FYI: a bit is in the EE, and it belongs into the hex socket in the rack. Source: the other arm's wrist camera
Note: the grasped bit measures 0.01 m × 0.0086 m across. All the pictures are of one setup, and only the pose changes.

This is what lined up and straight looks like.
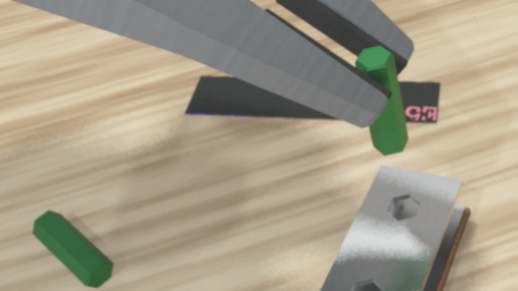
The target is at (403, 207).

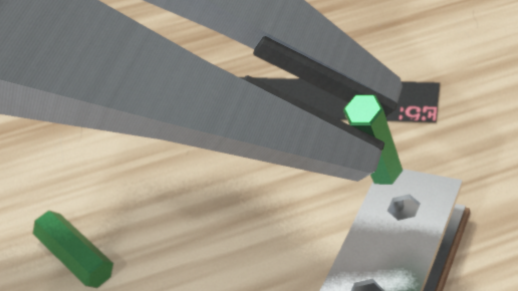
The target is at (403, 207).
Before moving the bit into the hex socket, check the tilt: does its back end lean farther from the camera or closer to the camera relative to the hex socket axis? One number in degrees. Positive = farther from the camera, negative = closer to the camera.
-13
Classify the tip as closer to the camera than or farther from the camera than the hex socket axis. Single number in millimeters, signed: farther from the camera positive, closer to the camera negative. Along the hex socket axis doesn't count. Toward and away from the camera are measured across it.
-5.3
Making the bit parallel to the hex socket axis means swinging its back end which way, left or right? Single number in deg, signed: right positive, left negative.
4
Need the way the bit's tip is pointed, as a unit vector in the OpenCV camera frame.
[0.17, 0.60, 0.78]
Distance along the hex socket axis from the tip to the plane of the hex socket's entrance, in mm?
22.5 mm

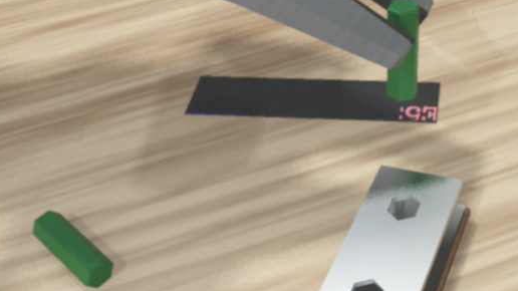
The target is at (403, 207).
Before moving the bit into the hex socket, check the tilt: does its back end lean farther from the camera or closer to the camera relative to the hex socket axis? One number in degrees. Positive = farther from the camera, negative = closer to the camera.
6
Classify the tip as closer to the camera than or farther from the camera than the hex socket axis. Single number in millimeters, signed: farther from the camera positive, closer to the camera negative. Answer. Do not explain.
30.2
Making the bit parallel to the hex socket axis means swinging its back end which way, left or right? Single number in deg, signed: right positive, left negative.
-9
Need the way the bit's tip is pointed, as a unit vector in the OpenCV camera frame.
[-0.01, 0.85, 0.52]
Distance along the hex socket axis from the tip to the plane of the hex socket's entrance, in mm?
17.0 mm

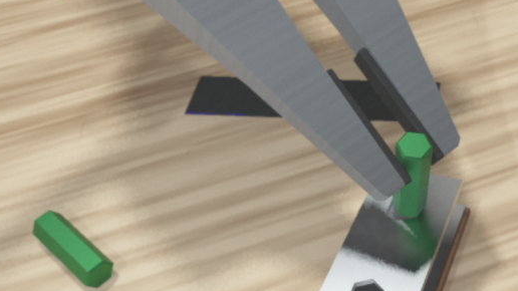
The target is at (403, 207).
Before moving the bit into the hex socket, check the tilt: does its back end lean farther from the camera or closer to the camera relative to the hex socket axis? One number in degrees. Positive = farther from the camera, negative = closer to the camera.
-12
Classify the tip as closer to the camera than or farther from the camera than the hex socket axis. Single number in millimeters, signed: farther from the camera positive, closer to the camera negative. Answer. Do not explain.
-0.3
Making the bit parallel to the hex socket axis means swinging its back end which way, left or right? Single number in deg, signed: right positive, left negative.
-8
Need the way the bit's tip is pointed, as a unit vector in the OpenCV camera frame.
[-0.03, 0.65, 0.76]
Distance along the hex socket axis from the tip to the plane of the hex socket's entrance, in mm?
1.1 mm

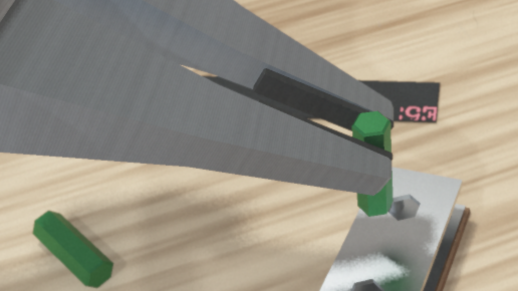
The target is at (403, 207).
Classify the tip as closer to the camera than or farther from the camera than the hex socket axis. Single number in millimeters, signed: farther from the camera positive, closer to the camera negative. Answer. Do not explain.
-7.6
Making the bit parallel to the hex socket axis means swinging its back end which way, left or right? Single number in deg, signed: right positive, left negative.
-7
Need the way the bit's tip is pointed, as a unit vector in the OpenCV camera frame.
[0.02, 0.79, 0.61]
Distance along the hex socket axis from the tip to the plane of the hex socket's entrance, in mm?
12.6 mm

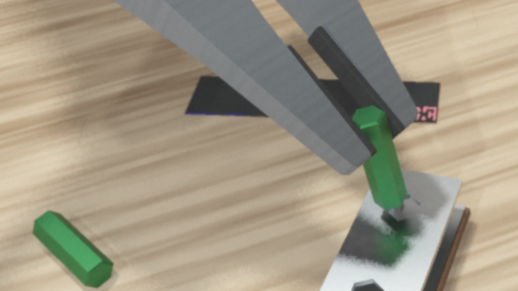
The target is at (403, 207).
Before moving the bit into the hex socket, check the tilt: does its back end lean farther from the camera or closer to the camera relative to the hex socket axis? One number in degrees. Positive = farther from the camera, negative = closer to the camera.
7
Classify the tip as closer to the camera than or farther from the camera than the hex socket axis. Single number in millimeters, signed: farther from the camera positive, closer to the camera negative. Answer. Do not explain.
-0.5
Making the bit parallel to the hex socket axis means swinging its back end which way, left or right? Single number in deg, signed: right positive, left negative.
3
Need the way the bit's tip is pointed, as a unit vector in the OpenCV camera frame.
[0.21, 0.82, 0.53]
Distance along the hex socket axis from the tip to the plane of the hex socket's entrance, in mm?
5.1 mm

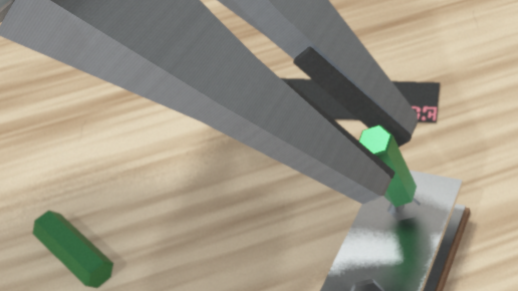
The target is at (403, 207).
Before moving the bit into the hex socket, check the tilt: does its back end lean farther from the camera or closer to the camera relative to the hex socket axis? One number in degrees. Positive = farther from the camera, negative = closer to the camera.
-14
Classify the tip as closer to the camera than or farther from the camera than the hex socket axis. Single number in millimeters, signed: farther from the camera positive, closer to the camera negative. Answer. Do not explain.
0.0
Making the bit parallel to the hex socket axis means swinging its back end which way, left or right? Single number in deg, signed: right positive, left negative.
8
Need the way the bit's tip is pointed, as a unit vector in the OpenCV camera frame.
[0.23, 0.58, 0.78]
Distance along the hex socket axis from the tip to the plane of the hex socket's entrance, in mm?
6.7 mm

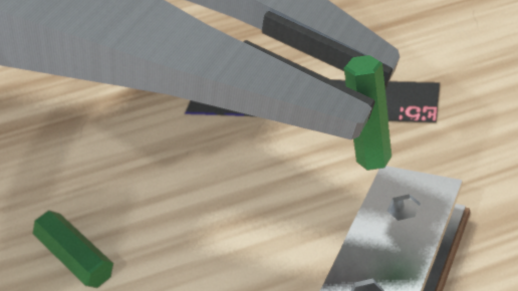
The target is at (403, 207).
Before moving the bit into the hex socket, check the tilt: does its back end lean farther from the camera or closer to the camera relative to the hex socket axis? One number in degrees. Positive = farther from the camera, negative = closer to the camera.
8
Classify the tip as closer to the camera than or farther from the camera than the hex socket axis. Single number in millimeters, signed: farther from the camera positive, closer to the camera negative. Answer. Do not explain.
-1.3
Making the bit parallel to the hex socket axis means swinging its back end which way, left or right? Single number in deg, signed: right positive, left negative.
-4
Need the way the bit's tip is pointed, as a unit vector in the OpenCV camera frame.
[0.08, 0.86, 0.50]
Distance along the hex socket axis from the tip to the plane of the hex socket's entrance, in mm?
23.1 mm
